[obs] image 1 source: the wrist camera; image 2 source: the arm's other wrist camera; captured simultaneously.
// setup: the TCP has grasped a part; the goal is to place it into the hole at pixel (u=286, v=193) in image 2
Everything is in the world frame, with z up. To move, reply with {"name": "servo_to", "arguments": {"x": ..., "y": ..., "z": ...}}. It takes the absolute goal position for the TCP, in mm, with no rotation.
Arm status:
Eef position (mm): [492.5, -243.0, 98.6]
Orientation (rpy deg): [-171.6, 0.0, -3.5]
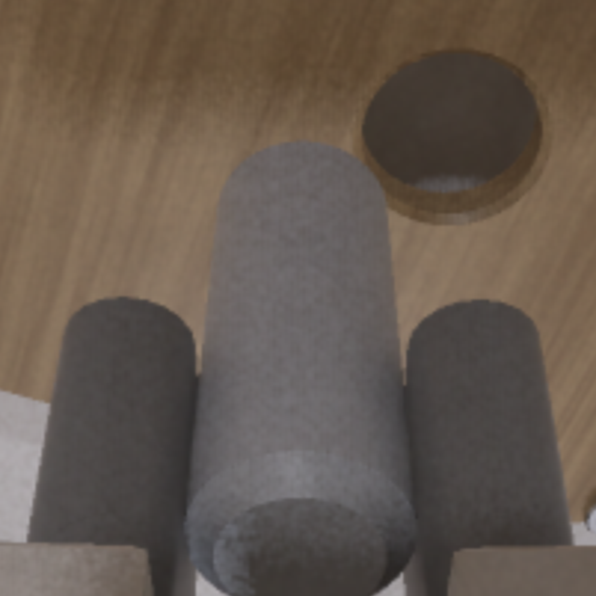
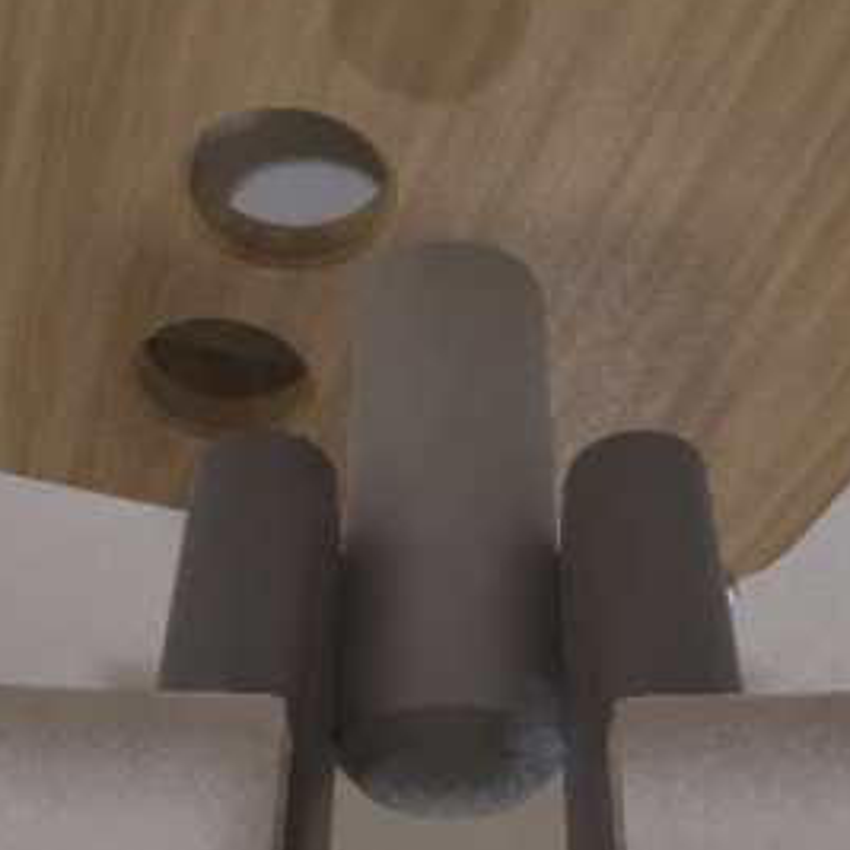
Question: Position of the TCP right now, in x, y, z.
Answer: [492.5, -243.0, 98.6]
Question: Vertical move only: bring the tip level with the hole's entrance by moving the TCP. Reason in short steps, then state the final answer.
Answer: Now at [492.5, -243.0, 98.6]
Move by [0.0, 0.0, -11.6]
x: 492.5 + 0.0 = 492.5
y: -243.0 + 0.0 = -243.0
z: 98.6 - 11.6 = 87.0
So: {"name": "servo_to", "arguments": {"x": 492.5, "y": -243.0, "z": 87.0}}
